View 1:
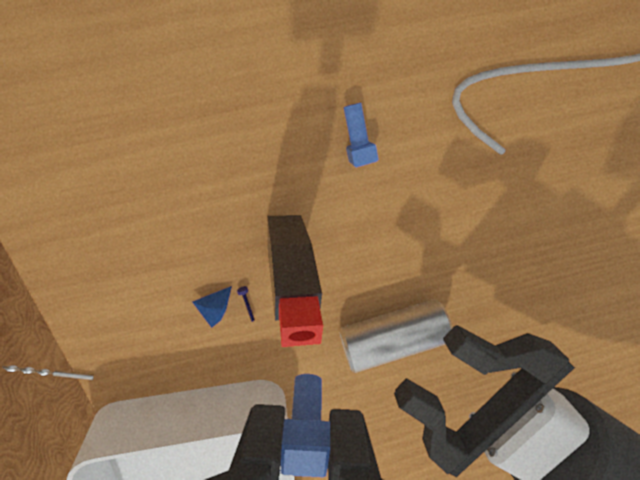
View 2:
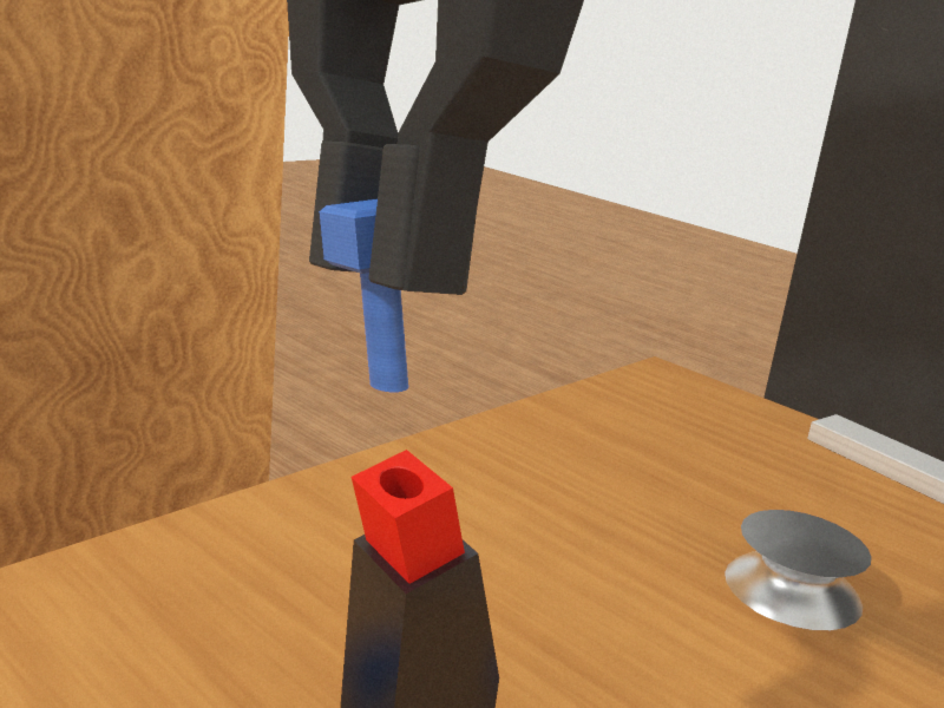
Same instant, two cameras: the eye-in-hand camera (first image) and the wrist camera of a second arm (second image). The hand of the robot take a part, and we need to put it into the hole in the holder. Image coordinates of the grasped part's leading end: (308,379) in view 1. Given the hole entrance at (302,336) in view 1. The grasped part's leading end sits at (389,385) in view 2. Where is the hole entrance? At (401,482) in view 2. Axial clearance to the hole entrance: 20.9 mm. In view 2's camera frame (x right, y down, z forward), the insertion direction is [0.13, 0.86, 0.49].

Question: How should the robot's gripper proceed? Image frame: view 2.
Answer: Tilt the part's tail end 6° to the left and 14° nearer to the camera, pivoting on its leading end. Shift the part 1.5 mm to the left and 0.9 mm nearer to the camera. Then push it straight in.

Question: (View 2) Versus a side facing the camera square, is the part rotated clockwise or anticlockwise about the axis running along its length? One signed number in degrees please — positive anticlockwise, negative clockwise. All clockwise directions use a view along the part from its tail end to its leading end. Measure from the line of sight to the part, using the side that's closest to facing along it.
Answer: 26
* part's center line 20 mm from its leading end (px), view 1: (306,426)
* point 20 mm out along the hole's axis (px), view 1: (308,379)
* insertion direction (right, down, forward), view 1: [-0.15, -0.63, 0.76]
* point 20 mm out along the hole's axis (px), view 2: (382,393)
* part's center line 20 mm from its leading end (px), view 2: (379,275)
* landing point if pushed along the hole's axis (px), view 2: (408,477)
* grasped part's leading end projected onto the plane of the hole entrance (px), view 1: (301,333)

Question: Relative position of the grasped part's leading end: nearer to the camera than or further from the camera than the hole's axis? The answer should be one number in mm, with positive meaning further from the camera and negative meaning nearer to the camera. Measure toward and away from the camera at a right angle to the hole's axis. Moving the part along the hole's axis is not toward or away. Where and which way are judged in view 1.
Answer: -1.7

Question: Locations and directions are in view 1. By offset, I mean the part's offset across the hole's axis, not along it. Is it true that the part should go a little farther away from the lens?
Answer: Yes
